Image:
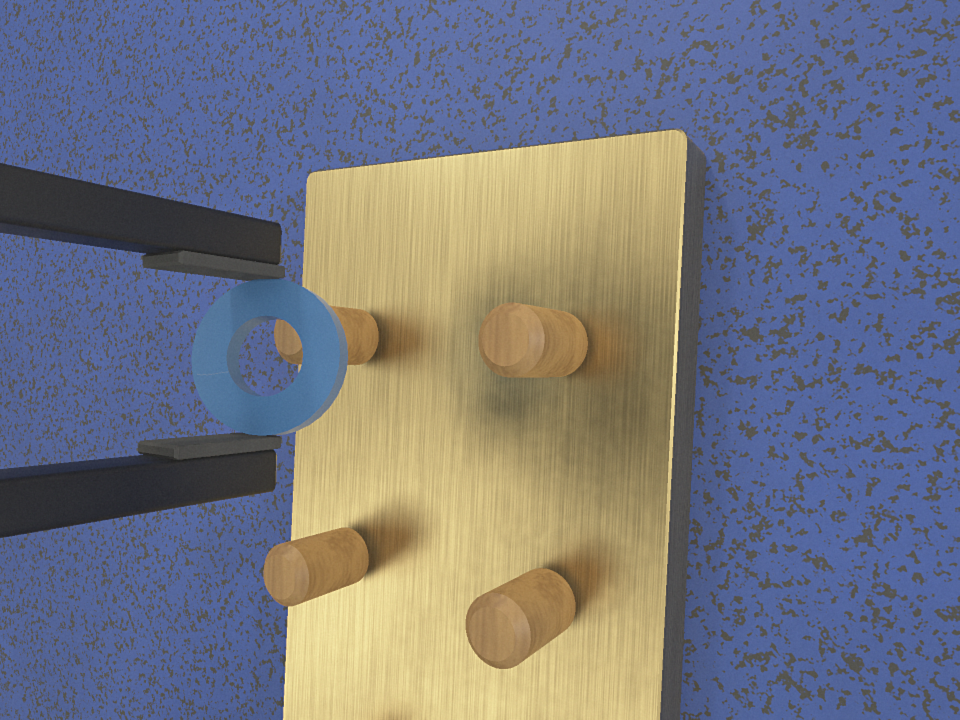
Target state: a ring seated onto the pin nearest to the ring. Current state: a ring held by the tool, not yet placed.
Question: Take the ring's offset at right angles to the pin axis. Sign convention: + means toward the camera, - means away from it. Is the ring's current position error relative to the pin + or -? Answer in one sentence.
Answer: The error is +.

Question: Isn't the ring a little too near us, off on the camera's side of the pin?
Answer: Yes

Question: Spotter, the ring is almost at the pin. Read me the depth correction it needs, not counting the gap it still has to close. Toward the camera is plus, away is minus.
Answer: -12.6 mm

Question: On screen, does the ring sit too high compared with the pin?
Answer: No

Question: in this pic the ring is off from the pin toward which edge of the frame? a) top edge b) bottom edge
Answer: b

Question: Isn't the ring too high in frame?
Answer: No

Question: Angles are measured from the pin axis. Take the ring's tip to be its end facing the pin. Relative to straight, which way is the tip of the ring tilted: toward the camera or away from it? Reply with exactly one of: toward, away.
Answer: away

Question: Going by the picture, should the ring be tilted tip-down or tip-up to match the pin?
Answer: tip-up

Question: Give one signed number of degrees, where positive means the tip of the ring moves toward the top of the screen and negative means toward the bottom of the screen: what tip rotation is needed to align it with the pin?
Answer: 6

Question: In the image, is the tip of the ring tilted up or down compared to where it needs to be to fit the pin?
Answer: down
